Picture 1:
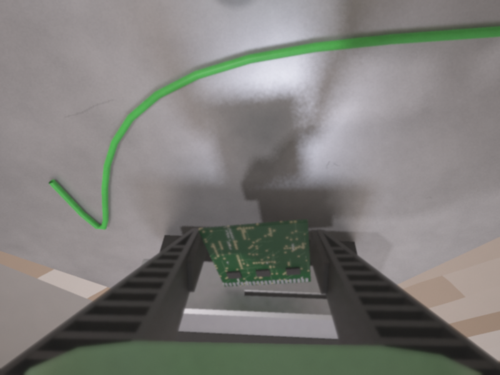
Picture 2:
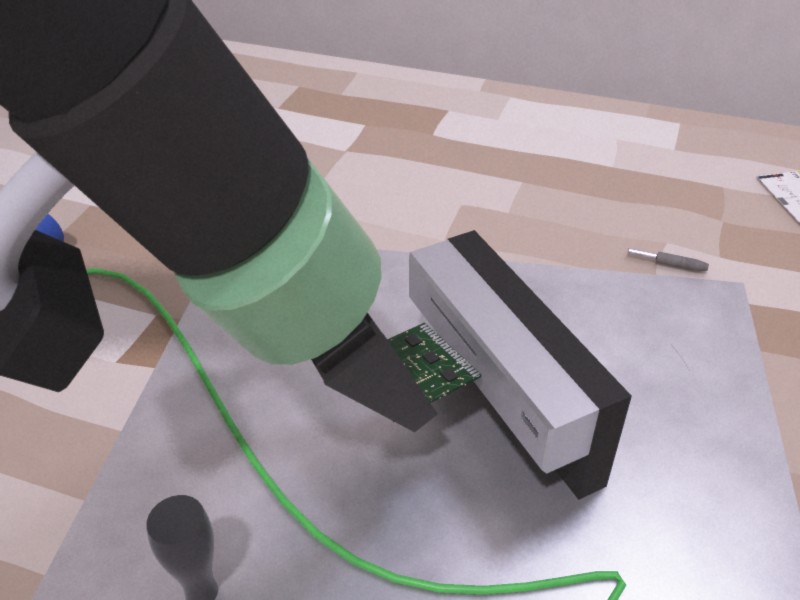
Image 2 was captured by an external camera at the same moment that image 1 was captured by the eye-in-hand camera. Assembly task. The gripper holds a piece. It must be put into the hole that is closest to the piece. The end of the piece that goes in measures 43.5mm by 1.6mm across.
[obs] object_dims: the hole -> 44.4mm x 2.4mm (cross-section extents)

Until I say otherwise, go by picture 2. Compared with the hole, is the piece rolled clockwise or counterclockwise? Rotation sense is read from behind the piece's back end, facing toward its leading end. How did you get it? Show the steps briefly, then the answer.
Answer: Across its leading end, its midline runs from [425, 323] to [481, 375]
Matched to the hole, that would run from [425, 322] to [481, 376]
So it's rolled about 2° counterclockwise
So: Counterclockwise
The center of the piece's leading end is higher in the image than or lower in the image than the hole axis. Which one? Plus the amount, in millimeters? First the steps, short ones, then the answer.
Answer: Leading end at [452, 348], hole at [452, 326]
Gap along the axis ≈ 5.9 mm
Pushed straight in, it lands at [463, 344]
Its miss has a component of 21.0 px down in the image
Scale that way ≈ 2.11 px/mm
Offset = 21.0 / 2.11 = 10.0 mm
So: Lower, 10.0 mm
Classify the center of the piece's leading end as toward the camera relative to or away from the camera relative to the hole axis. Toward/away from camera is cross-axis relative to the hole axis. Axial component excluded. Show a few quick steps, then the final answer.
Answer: Picture 2: leading end at [452, 348], hole at [452, 326]
Picture 1: leading end at [267, 283], hole at [288, 294]
Let g be the gap along the axis, d the offset away from picture 2's camera, and s the offset downward in picture 2
s ≈ 9.9 mm
In picture 2 it looks 3.5 mm out along the axis: 0.93 g + 0.37 d - 0.01 s = 3.5
In picture 1 it looks 3.5 mm out along the axis: 0.47 g + 0.75 d + 0.46 s = 3.5
Solving: g = 5.9 mm, d = -5.1 mm
So: Toward
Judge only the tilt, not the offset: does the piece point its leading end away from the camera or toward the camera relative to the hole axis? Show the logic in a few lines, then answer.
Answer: If it were straight, the piece would be seen about 69° from end-on
It's seen about 61° from end-on
Its back end leans 69 - 61 = 8° toward the camera, so its leading end points away from the camera
So: Away
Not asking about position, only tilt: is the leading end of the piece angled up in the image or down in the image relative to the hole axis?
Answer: Up
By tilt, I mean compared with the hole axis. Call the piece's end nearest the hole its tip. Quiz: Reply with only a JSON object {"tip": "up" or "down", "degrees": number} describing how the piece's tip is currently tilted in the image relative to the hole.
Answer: {"tip": "up", "degrees": 4}
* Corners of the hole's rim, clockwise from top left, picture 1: [244, 290], [332, 294], [332, 298], [244, 295]
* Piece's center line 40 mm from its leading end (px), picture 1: [255, 237]
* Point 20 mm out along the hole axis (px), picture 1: [291, 273]
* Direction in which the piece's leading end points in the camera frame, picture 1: [0.16, 0.68, 0.71]
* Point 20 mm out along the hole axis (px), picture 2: [414, 339]
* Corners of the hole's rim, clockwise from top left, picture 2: [430, 296], [475, 354], [475, 357], [430, 300]
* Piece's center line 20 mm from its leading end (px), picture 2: [417, 365]
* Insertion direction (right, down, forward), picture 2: [0.90, -0.31, 0.32]
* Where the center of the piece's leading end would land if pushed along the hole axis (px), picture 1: [266, 289]
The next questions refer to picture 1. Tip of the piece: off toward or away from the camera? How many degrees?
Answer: Away, 4°
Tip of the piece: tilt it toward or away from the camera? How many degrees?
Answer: Toward, 4°
